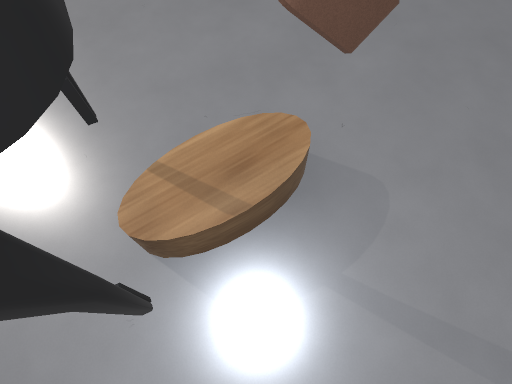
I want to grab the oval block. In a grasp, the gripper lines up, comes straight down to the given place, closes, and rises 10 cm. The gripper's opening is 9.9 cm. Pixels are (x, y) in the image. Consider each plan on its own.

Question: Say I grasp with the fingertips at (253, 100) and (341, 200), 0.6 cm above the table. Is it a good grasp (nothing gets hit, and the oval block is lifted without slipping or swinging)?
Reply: No.

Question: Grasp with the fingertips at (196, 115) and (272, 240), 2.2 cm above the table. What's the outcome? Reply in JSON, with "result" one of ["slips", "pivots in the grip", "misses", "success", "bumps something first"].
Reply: {"result": "success"}

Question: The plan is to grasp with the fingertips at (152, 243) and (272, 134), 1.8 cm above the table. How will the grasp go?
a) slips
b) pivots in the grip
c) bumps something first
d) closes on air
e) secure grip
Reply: c

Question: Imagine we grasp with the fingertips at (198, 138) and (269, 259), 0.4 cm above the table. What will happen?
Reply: It's held firmly, and lifts cleanly.

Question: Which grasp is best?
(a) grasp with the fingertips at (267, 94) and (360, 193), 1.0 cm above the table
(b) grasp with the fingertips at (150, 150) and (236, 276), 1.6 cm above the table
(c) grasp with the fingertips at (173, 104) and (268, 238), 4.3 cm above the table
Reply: (b)

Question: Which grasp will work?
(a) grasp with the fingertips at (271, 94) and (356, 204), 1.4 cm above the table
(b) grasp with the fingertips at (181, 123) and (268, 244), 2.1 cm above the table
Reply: (b)
